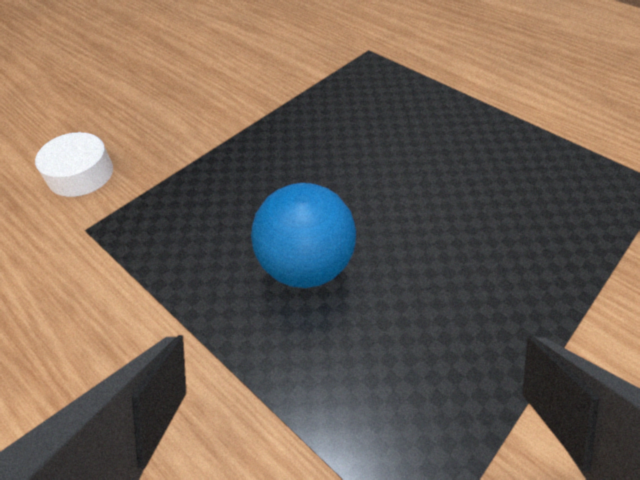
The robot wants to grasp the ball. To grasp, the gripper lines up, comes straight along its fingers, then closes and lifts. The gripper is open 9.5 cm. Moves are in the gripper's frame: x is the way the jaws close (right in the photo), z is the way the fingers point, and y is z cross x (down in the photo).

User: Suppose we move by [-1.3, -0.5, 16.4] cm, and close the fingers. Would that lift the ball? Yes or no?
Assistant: Yes
